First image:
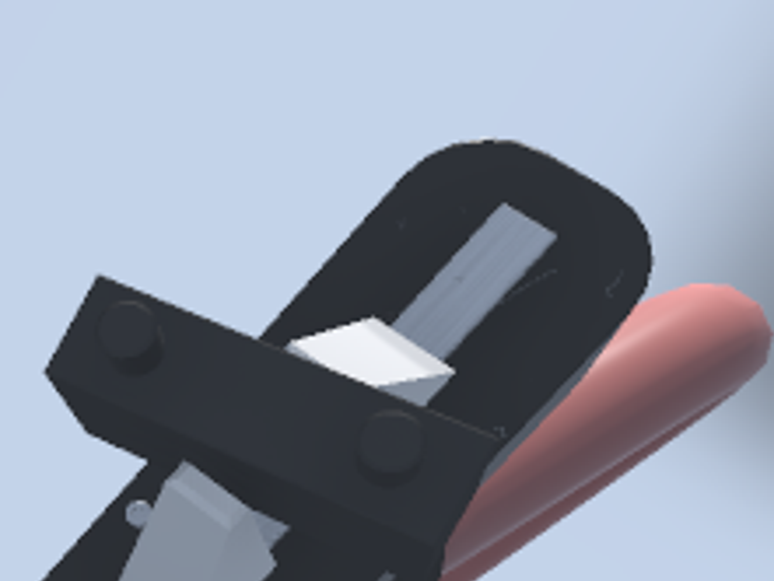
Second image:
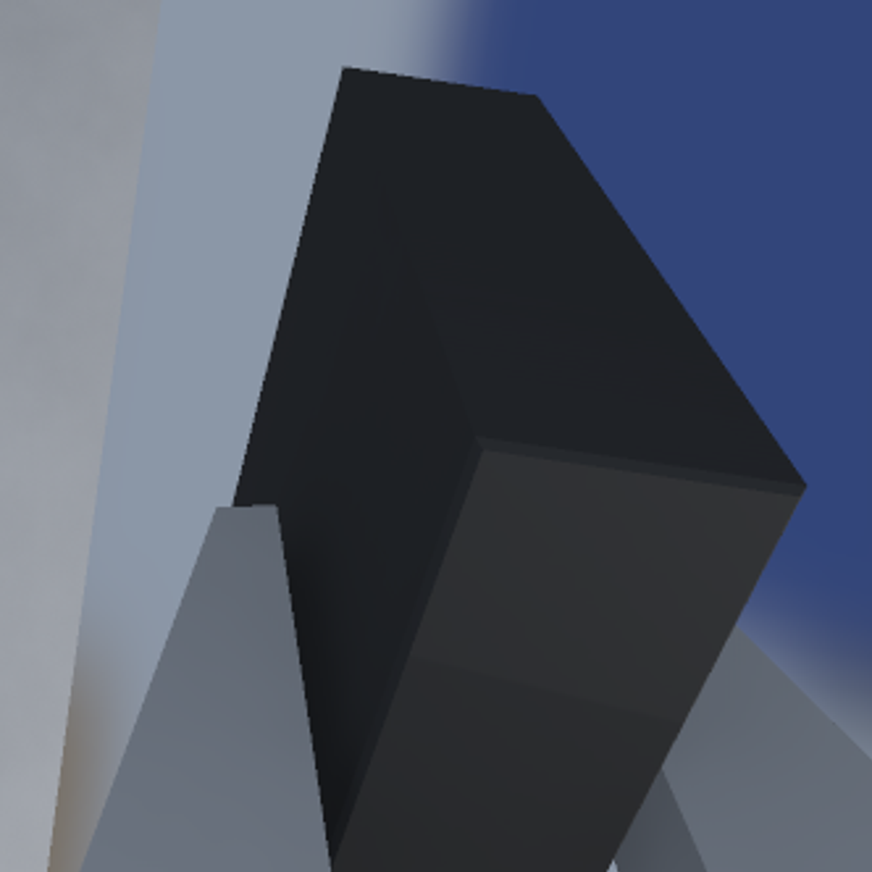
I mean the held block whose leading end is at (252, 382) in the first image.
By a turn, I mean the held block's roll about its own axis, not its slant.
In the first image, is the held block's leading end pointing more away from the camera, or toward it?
toward
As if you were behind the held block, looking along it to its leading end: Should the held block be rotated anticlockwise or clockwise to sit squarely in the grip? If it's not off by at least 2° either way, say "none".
anticlockwise
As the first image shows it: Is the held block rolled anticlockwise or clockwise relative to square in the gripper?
anticlockwise
